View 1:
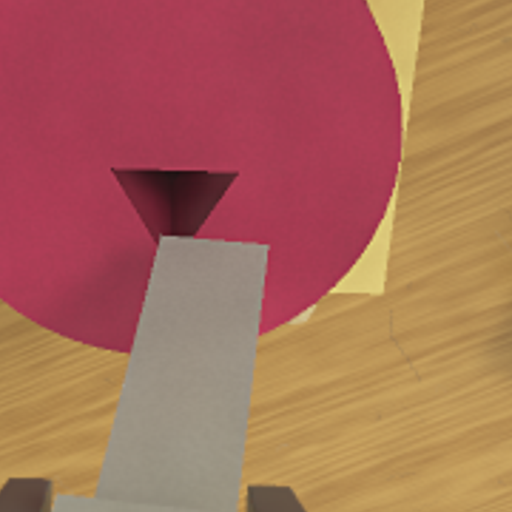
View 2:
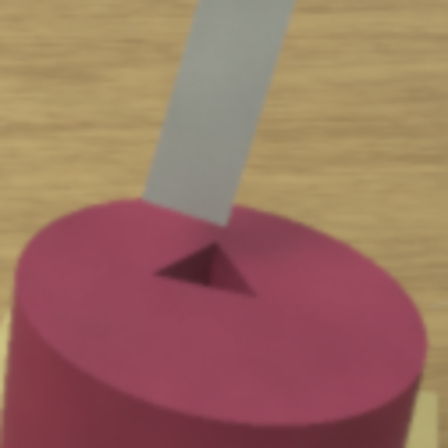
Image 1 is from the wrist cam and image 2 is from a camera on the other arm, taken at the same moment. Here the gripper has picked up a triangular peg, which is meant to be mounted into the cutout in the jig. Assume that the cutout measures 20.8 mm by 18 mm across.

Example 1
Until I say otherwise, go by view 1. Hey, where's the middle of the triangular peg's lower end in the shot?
[213, 266]
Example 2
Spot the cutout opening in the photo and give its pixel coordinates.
[173, 204]
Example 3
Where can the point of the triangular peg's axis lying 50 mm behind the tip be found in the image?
[173, 481]
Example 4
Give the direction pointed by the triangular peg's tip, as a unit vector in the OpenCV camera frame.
[0.14, -0.59, 0.80]
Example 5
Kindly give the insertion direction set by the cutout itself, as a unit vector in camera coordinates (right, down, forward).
[0.02, -0.52, 0.85]
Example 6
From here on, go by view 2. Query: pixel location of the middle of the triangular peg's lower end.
[186, 203]
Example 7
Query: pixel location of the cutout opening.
[208, 270]
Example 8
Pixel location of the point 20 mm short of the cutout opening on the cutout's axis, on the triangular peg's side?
[222, 181]
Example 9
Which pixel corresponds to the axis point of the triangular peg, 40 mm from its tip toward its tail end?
[241, 17]
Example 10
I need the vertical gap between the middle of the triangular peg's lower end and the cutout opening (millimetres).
11 mm
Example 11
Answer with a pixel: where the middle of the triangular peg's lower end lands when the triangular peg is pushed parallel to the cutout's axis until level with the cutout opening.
[179, 250]
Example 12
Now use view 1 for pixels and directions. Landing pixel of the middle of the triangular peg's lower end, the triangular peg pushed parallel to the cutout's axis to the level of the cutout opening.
[211, 235]
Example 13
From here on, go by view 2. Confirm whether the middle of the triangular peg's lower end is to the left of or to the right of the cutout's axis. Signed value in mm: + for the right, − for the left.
-6
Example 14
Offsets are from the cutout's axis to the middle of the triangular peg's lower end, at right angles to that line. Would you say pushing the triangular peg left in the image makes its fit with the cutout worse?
Yes
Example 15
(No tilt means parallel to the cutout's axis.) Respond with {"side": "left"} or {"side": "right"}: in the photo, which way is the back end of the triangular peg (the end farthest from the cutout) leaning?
{"side": "right"}
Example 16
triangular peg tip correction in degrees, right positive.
7
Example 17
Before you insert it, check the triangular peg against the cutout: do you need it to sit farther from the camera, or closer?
Closer
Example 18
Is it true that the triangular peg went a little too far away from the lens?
Yes
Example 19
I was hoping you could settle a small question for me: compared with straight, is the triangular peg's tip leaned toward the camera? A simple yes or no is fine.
Yes
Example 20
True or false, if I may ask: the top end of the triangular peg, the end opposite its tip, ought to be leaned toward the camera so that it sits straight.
True
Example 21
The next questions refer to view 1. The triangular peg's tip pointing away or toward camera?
toward
